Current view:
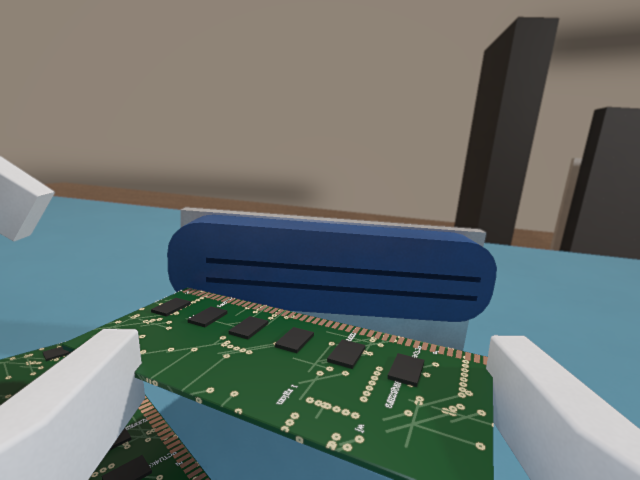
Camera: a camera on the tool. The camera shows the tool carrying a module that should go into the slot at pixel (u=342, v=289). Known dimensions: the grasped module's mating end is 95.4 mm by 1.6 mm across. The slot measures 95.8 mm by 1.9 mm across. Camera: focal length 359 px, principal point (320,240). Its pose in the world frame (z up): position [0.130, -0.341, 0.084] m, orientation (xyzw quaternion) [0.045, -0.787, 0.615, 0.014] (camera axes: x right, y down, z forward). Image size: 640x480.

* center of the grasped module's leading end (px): (312,318)
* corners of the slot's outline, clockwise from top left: (212,277), (471,295), (470,300), (211,282)
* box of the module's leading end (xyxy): [193, 288, 481, 360]
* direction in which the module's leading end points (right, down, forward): [0.42, -0.22, 0.88]
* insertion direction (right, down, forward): [0.00, -0.24, 0.97]
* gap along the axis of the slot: 22 mm
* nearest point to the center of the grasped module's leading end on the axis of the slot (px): (347,318)
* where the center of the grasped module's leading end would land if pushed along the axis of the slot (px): (313,289)

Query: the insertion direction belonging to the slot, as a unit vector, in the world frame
[0.06, -1.00, 0.00]

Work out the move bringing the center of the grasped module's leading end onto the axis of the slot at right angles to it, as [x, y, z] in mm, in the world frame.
[-10.2, -0.6, 0.9]

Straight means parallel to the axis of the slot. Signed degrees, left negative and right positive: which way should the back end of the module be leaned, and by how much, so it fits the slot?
+25.0°

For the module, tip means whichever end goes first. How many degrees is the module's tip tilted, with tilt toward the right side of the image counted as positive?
25.0°

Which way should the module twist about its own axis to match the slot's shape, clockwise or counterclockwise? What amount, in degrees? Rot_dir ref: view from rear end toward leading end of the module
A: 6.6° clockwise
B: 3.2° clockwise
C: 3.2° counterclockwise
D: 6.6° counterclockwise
B

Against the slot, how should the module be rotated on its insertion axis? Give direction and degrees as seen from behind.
Clockwise 3.2°

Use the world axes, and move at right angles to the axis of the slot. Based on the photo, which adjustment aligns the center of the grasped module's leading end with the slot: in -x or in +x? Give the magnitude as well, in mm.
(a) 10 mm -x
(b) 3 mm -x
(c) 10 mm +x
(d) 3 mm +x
a

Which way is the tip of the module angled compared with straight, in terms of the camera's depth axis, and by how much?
Away from the camera, 2.2°

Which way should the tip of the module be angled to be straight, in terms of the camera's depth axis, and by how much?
Toward the camera, 2.2°
